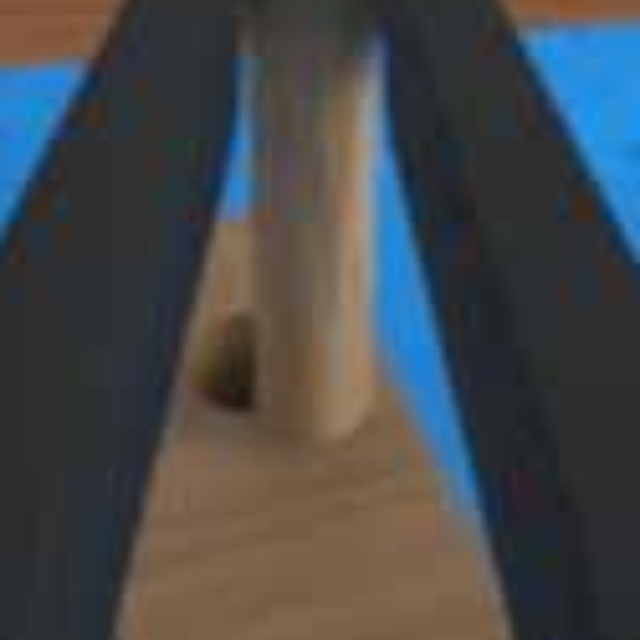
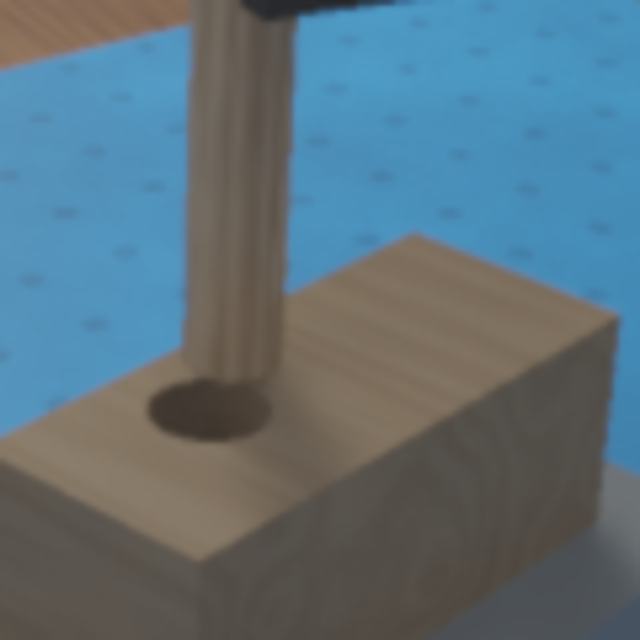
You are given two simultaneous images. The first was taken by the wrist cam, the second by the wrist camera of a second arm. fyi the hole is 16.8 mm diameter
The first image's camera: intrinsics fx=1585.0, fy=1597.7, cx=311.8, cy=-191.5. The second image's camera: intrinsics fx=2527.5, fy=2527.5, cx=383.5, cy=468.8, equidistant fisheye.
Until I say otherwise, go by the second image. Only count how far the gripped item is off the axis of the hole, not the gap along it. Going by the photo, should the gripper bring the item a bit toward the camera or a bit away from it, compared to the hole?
A bit toward the camera, 10.9 mm.

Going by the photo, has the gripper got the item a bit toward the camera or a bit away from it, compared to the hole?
A bit away from the camera, 10.9 mm.

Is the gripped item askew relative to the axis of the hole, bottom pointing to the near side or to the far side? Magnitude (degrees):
far side, 0.1°

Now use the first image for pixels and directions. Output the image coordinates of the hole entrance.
[249, 361]

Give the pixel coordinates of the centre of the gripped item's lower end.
[313, 409]

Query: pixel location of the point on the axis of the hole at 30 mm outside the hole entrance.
[244, 165]

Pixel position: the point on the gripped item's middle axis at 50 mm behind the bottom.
[312, 58]

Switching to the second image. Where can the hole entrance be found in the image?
[209, 410]

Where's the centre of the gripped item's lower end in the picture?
[232, 369]

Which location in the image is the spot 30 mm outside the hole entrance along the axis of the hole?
[214, 204]

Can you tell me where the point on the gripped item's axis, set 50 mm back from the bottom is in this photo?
[243, 25]

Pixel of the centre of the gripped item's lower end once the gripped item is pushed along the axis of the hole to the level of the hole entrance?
[232, 370]

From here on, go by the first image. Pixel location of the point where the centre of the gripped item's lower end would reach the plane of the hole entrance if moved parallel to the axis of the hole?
[313, 410]
